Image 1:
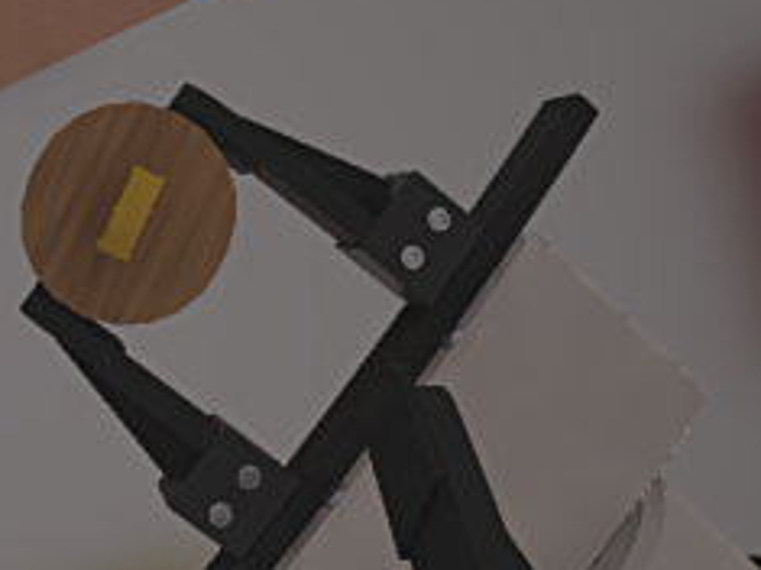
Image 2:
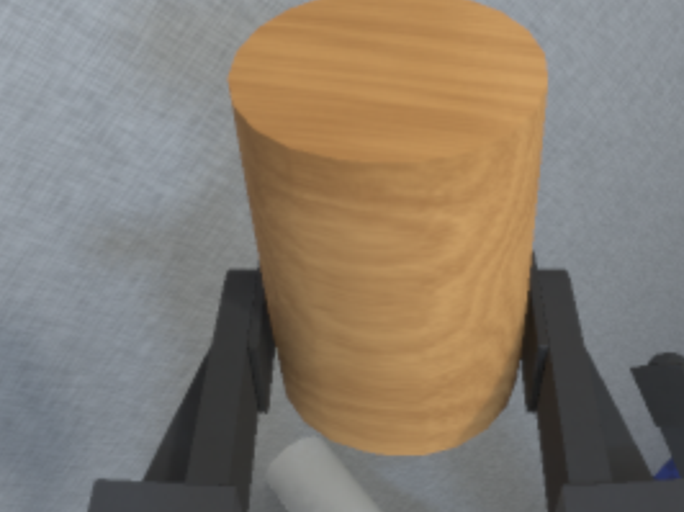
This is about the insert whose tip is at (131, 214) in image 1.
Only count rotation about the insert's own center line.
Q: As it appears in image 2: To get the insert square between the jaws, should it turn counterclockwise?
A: Yes
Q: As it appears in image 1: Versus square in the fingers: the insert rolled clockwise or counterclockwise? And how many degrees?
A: Counterclockwise, 12.3°
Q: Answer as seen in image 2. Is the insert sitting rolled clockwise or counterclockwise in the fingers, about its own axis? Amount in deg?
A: Clockwise, 12.3°
